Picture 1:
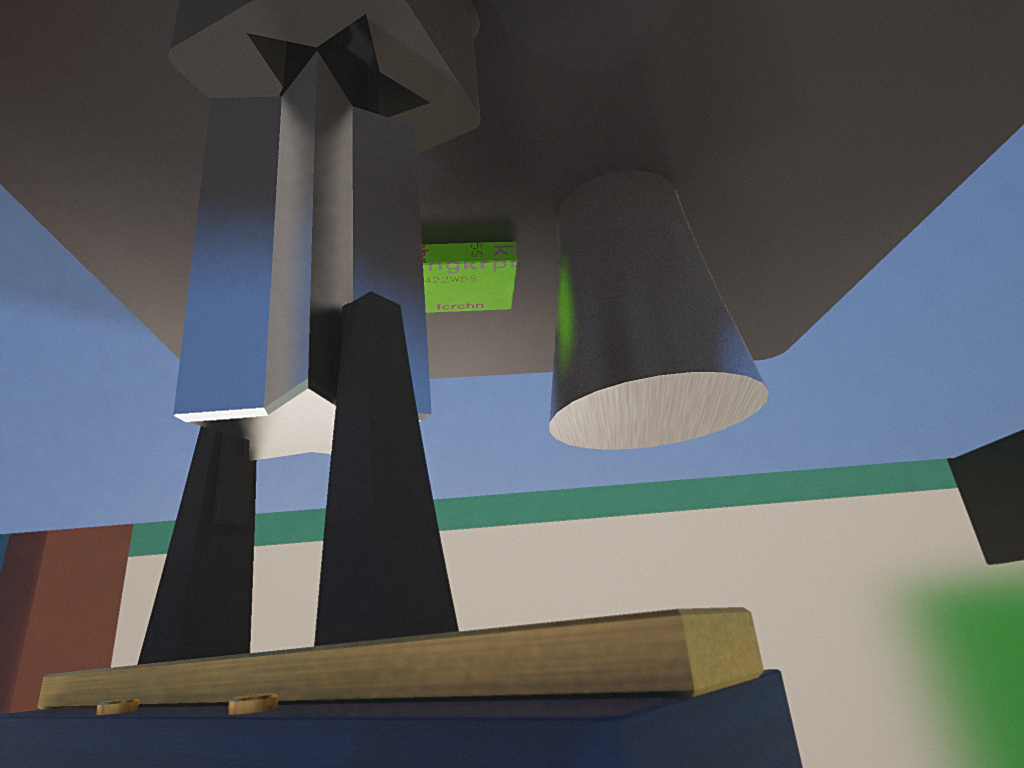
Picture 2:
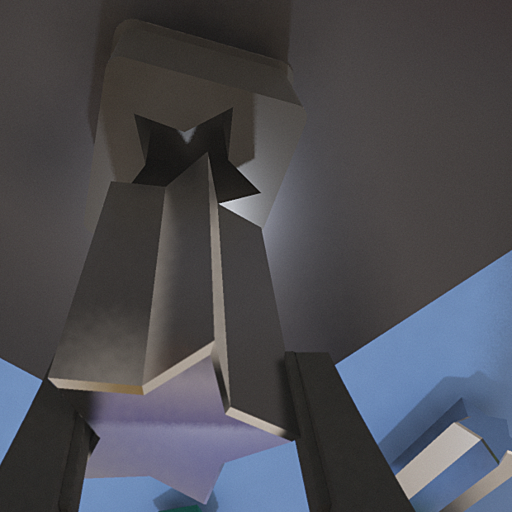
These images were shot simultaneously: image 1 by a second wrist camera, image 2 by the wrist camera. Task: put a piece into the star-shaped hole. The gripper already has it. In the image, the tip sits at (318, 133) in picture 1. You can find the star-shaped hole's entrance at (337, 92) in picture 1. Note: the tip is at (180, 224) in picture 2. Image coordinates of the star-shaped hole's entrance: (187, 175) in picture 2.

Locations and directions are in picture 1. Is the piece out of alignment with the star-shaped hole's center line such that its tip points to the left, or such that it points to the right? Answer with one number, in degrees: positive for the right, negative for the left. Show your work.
Tip at (318, 133)
50 mm back along its center line: (312, 354)
If it were straight, that would be at (306, 354)
The difference has a component of 5.9 px to the right
At about 6.19 px/mm, that's 5.9 / 6.19 = 1.0 mm
Its rear end leans asin(1.0 / 50) = 1° that way, so its tip points to the left
Answer: -1

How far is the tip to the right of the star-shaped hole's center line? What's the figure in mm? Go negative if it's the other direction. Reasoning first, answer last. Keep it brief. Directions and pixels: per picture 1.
Tip at (318, 133), star-shaped hole at (337, 92)
Gap along the axis ≈ 17.0 mm
Pushed straight in, it lands at (321, 73)
Its miss has a component of 16.8 px to the left
Scale that way ≈ 4.87 px/mm
Offset = 16.8 / 4.87 = 3.4 mm
Answer: -3.4

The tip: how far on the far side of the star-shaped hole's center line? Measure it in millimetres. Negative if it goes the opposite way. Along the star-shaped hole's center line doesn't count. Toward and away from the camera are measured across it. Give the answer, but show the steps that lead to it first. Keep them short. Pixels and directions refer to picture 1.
Picture 1: tip at (318, 133), star-shaped hole at (337, 92)
Picture 2: tip at (180, 224), star-shaped hole at (187, 175)
Let g be the gap along the axis, d the offset away from picture 1's camera, and s the offset to the right in picture 1
s ≈ -3.5 mm
In picture 1 it looks 8.0 mm out along the axis: 0.67 g + 0.75 d + 0.01 s = 8.0
In picture 2 it looks 11.8 mm out along the axis: 0.41 g - 0.52 d - 0.75 s = 11.8
Solving: g = 16.9 mm, d = -4.3 mm
Answer: -4.3

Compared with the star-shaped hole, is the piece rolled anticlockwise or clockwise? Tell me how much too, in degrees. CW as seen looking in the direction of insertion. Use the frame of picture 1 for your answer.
14° anticlockwise

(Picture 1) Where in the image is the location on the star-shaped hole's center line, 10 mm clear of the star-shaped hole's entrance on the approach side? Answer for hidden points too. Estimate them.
(335, 126)

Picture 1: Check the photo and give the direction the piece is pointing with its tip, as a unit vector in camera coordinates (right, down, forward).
[-0.11, -0.91, 0.39]

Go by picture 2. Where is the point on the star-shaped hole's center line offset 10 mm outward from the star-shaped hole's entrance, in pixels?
(187, 192)

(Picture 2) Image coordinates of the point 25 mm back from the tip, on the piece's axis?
(177, 284)

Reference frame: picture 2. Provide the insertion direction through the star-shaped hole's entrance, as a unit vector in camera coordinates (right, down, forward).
[0.01, -0.64, 0.77]

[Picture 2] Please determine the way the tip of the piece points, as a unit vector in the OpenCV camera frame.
[0.02, -0.63, 0.78]

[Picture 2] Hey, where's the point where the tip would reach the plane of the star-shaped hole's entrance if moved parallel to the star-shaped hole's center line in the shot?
(181, 193)

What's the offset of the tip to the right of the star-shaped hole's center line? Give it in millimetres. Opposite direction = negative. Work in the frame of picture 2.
-1.5
